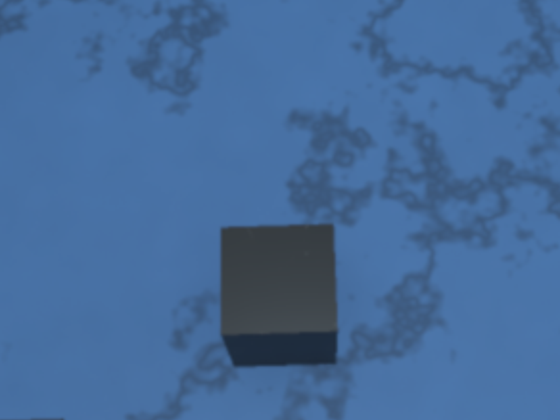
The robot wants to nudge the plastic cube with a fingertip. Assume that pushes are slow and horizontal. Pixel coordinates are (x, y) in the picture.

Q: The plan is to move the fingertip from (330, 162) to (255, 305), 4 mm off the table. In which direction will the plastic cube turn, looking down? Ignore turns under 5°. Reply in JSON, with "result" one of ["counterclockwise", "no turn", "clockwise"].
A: {"result": "counterclockwise"}
